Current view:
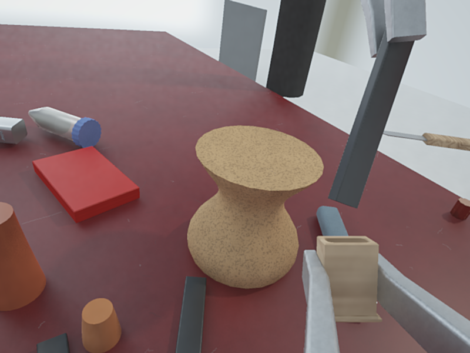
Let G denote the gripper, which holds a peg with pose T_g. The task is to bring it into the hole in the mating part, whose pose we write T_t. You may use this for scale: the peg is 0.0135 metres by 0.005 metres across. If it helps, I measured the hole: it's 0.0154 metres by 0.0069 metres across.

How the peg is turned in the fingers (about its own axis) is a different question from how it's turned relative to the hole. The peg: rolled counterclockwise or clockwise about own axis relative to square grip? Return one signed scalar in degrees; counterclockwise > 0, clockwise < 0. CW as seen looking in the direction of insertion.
28
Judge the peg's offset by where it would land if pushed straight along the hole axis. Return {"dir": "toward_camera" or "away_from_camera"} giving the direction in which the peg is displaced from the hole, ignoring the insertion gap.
{"dir": "away_from_camera"}
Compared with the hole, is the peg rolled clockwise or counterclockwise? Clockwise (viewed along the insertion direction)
Counterclockwise
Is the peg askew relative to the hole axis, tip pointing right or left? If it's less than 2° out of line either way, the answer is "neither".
Left
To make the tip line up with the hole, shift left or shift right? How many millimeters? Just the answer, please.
Right, 2 mm
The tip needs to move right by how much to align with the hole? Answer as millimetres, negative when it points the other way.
2
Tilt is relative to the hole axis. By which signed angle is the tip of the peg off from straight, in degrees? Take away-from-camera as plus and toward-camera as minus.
-11°
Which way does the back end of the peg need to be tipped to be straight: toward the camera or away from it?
The back end needs to be tipped toward the camera.
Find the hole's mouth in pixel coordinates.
[346, 239]
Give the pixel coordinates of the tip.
[342, 203]
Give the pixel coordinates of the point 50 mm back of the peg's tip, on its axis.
[382, 86]
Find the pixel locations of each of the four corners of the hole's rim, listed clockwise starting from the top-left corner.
[323, 237], [363, 237], [371, 242], [328, 242]
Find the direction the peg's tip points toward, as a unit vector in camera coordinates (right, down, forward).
[-0.33, 0.95, 0.00]
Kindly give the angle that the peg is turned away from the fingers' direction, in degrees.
24°
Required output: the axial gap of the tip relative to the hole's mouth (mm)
12 mm
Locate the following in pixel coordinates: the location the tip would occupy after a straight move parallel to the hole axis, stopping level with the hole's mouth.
[341, 233]
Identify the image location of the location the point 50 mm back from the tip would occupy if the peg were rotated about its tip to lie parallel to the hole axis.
[346, 76]
